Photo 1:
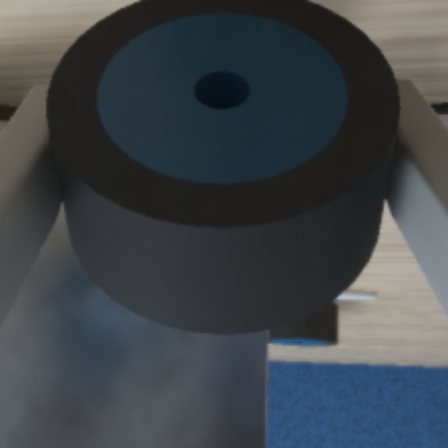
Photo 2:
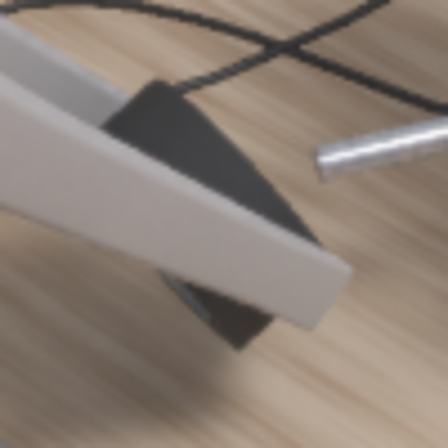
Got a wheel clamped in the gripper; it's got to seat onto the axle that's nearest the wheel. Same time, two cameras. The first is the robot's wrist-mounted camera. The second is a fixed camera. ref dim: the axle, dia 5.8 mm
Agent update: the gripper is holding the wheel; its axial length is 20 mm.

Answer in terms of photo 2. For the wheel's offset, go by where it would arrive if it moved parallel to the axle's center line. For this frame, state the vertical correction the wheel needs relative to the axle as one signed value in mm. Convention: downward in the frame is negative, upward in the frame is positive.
-1.8 mm
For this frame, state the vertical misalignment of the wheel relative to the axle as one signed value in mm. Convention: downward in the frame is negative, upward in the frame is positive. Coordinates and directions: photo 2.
+1.8 mm
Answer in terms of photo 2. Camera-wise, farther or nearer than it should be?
Nearer
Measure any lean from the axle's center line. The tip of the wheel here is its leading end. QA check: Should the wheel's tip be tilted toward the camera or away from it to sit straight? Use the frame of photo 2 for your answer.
The tip should be tilted 6° away from the camera.
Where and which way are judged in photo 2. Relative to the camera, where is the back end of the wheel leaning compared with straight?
Away from the camera
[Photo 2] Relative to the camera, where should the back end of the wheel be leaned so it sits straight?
Toward the camera
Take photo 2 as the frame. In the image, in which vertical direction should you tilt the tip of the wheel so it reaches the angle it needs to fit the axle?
Down
